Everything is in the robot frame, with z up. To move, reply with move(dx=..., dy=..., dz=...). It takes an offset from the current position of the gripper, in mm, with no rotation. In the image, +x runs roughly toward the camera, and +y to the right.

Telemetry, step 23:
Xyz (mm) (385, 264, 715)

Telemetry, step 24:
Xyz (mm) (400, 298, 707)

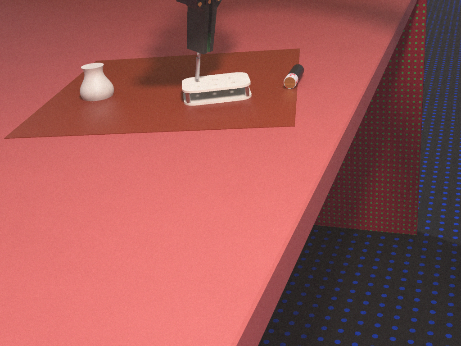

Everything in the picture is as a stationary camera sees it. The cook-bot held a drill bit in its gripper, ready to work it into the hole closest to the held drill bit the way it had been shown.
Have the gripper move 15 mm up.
move(dx=0, dy=0, dz=15)
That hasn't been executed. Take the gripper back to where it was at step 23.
move(dx=-15, dy=-34, dz=8)
